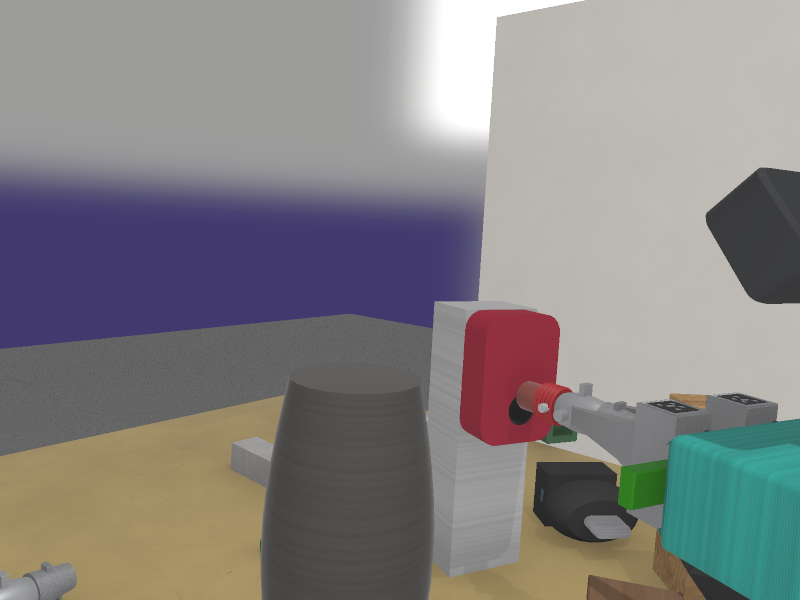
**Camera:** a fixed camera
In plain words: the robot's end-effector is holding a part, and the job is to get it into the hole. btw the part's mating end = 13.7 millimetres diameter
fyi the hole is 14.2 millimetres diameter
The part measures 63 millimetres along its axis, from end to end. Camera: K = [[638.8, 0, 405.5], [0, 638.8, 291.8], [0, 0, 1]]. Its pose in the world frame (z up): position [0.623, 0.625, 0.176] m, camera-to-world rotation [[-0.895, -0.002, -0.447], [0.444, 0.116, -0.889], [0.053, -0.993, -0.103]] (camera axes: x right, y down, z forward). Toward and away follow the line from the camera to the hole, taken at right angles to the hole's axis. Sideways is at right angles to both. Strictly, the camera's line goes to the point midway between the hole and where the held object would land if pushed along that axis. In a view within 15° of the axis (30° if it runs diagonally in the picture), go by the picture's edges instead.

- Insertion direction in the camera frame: [-0.44, -0.12, 0.89]
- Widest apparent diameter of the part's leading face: 27 px
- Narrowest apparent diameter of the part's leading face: 18 px
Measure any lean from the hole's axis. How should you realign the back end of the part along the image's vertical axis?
Tilt it down
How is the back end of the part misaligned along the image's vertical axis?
Tilted up
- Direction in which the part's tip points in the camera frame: [-0.58, -0.11, 0.81]
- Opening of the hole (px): [521, 409]
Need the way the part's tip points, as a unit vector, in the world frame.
[0.15, -0.99, 0.00]
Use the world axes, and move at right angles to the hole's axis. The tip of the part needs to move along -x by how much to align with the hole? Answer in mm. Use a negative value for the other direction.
-1.1
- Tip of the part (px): [526, 394]
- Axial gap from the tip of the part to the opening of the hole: 1.1 mm
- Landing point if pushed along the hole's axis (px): [524, 394]
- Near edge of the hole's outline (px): [510, 405]
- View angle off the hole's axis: 40°
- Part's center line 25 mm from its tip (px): [566, 408]
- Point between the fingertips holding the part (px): [590, 412]
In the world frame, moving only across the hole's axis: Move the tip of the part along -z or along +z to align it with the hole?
-z
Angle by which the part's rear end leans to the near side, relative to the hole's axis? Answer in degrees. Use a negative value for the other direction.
-8
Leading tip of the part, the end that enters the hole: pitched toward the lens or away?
Toward the lens
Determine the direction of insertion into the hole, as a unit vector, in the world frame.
[0.00, -1.00, 0.00]
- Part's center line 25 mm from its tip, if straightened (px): [560, 409]
